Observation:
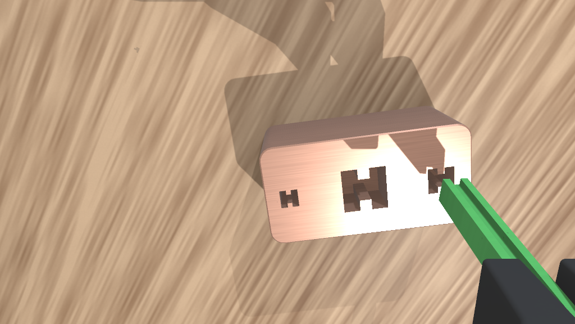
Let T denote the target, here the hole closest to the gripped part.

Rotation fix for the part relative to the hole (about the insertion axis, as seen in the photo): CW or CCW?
CCW
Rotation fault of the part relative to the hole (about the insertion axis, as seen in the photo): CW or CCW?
CW
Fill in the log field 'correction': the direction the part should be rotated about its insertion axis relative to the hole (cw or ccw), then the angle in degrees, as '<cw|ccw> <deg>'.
ccw 8
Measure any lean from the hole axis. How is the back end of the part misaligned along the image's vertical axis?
Tilted down
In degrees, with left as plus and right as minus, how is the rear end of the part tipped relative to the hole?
-3°
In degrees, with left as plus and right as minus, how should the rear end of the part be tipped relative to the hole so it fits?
+3°
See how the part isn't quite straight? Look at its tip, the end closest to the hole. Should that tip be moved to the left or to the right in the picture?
Right
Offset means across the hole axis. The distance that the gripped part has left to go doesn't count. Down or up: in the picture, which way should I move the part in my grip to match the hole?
down
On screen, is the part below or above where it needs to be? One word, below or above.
above
